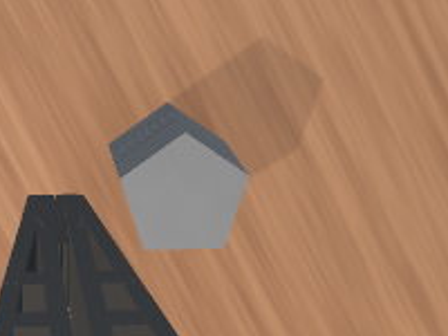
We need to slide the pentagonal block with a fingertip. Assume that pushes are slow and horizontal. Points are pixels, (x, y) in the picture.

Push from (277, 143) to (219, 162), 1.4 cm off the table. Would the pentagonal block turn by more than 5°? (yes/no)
no
